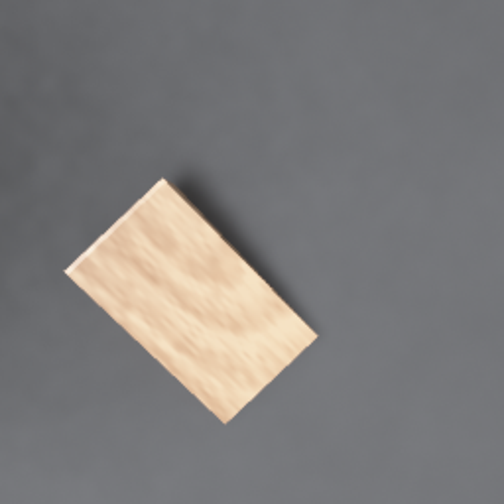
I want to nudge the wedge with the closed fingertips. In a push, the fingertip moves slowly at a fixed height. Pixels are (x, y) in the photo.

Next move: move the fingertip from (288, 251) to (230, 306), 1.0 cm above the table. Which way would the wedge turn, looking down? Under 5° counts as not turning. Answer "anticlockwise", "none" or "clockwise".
clockwise
